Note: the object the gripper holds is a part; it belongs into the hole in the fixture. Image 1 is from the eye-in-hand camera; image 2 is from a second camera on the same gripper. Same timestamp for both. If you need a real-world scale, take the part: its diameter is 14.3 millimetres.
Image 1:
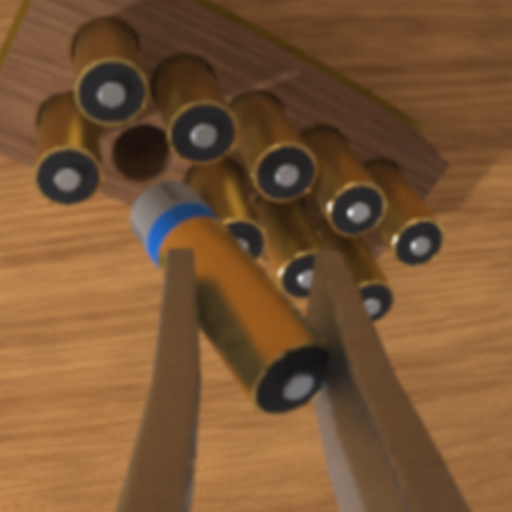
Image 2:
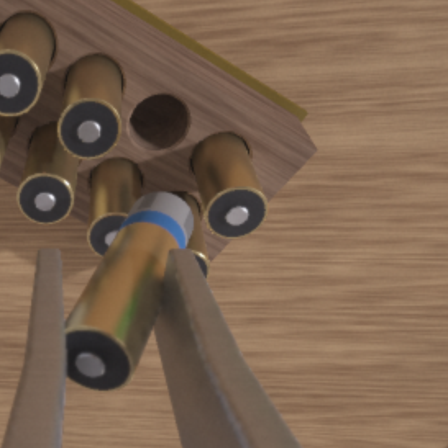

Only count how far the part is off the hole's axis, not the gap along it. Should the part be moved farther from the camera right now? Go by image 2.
No

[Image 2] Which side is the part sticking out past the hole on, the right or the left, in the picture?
left

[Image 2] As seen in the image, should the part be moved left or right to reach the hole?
Right

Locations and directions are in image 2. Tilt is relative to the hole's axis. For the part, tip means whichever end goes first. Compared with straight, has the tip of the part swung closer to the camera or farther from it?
farther

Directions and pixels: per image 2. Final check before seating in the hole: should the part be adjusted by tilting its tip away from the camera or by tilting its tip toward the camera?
It should be adjusted by tilting its tip 4.6° toward the camera.

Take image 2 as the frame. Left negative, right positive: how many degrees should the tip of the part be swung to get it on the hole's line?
-15.5°

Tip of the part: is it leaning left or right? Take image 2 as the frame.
Right.

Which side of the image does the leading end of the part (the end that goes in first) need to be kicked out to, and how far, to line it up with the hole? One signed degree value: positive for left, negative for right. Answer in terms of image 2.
15.5°
